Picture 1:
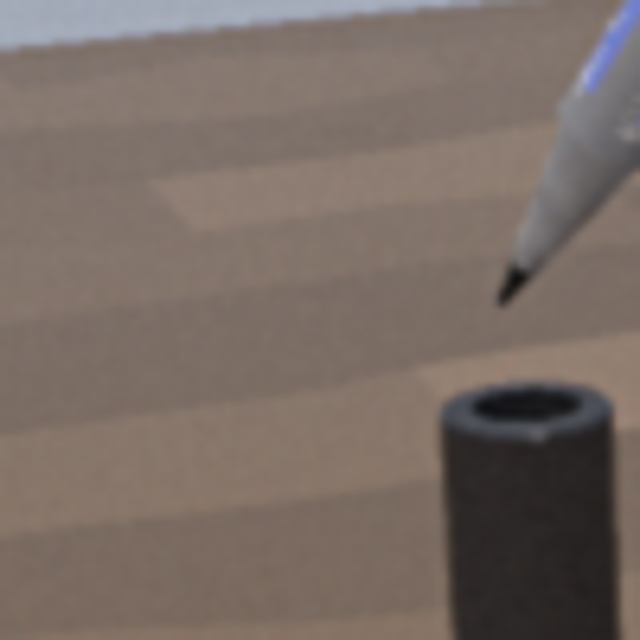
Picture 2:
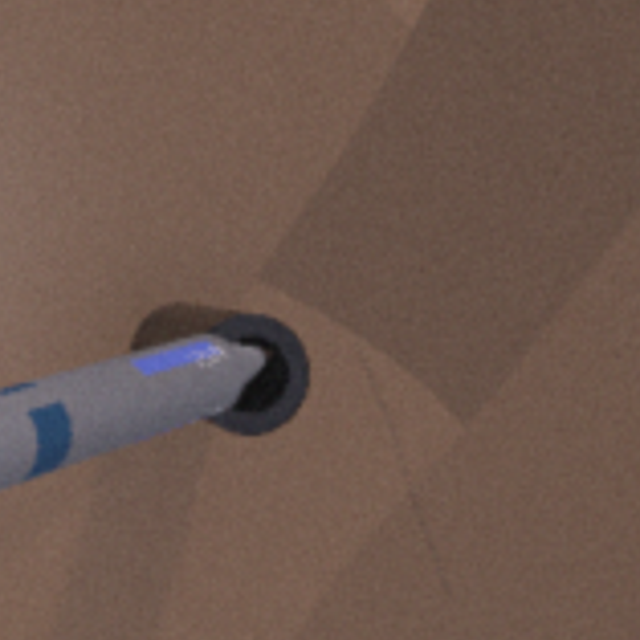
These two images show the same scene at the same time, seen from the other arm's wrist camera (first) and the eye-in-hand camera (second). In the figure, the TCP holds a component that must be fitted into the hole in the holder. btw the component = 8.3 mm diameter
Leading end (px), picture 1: (500, 303)
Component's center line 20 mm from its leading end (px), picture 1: (625, 105)
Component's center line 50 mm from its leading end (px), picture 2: (60, 420)
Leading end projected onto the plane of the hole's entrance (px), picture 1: (505, 415)
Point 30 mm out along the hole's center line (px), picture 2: (312, 392)
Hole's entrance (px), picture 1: (526, 405)
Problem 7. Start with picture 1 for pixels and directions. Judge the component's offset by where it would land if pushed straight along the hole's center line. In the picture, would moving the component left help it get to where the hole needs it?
No
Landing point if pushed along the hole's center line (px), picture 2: (251, 350)
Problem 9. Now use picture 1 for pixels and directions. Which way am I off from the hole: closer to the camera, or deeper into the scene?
Closer to the camera.
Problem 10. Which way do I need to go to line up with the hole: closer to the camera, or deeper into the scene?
Deeper into the scene.
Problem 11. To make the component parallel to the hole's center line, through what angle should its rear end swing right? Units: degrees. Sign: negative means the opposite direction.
-30.4
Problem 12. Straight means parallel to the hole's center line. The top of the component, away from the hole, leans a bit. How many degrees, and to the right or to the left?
30.4° to the right
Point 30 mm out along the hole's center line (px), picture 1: (509, 31)
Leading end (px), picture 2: (268, 354)
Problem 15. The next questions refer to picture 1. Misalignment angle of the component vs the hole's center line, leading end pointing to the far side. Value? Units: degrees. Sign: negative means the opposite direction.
+18.3
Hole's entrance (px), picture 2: (251, 374)
